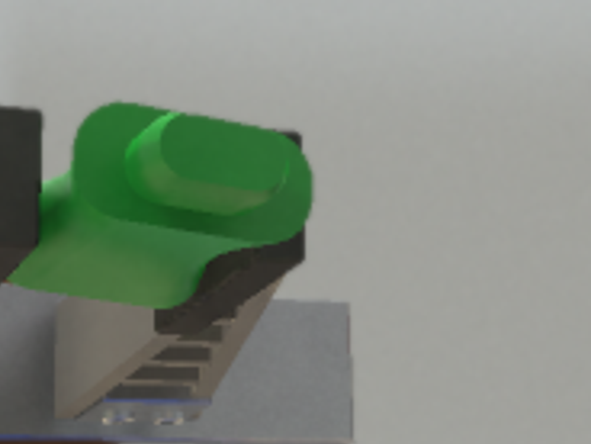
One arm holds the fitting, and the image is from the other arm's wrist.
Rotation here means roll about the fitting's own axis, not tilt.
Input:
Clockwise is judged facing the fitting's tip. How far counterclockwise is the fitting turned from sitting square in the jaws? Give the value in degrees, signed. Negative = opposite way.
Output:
-5
